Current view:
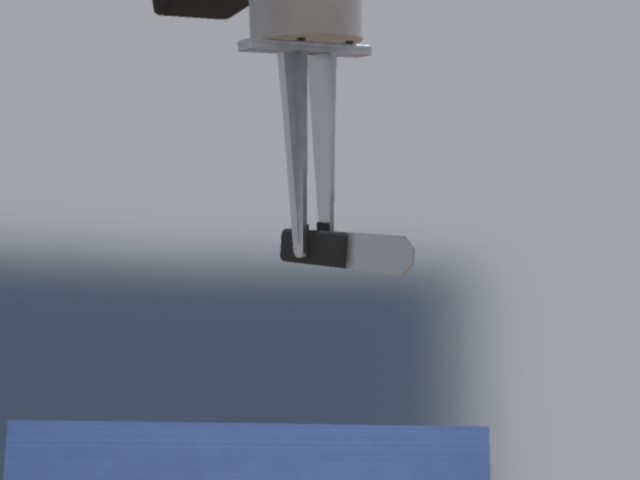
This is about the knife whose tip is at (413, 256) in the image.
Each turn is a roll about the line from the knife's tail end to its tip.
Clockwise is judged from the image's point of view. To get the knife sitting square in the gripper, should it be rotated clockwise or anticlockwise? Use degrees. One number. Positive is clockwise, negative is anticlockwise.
-6.6
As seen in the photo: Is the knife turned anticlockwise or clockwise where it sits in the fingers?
clockwise
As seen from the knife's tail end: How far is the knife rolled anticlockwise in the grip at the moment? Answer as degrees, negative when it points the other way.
+6.6
